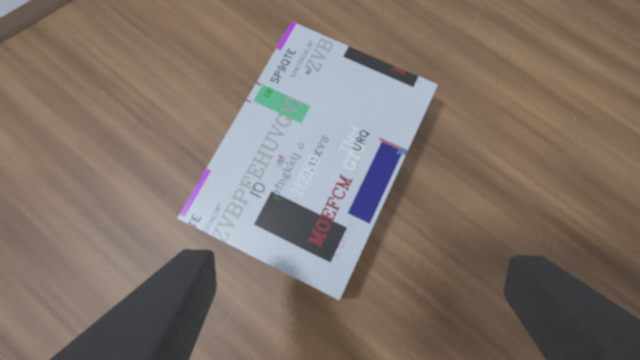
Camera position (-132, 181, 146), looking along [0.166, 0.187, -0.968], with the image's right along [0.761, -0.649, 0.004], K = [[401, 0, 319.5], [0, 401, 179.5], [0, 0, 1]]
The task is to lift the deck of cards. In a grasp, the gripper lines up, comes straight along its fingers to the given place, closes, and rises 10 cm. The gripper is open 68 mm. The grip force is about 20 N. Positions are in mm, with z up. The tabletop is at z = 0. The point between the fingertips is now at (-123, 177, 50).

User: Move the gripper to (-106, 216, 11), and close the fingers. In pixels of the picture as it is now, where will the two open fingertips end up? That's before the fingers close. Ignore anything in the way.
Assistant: (214, 153) and (406, 156)

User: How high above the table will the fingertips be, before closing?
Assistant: 11 mm

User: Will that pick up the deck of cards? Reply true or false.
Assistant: false
